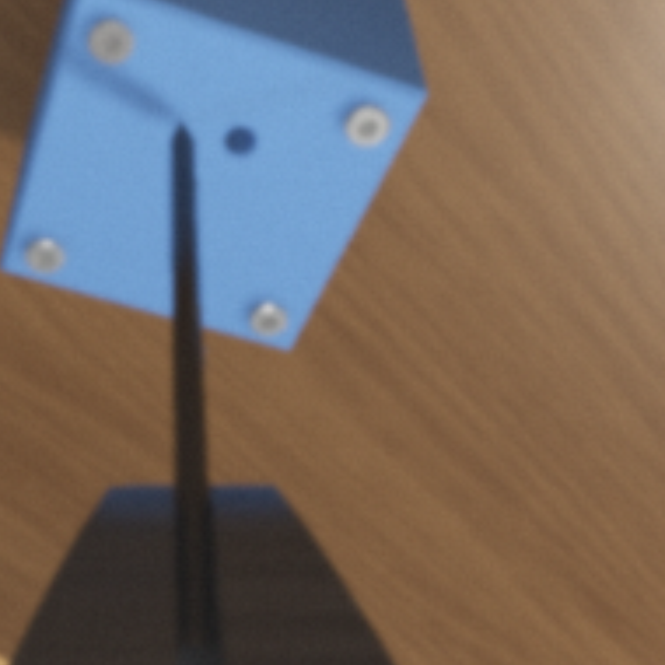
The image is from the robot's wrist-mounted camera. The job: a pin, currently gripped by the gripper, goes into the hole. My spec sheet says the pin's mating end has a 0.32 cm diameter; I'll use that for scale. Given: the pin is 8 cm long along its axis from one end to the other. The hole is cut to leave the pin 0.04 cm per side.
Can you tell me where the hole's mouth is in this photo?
[239, 142]
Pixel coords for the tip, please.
[181, 122]
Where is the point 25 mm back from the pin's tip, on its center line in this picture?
[184, 243]
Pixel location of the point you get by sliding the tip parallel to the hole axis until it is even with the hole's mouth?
[181, 121]
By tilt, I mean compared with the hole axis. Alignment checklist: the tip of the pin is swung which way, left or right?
left
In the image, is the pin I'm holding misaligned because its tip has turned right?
No
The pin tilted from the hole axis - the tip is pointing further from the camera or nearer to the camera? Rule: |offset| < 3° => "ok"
ok
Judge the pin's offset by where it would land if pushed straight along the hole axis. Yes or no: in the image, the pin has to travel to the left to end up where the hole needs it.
No
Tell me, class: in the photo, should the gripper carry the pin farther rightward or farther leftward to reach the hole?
It should carry it farther rightward.
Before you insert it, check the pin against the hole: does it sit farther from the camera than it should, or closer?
Closer
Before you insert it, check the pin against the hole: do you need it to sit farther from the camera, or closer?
Farther
